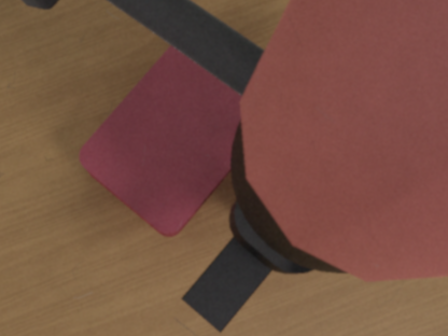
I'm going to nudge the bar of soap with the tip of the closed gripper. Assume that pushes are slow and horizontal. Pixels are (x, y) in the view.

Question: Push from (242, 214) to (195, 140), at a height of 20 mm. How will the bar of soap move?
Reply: It slides along with almost no turn.
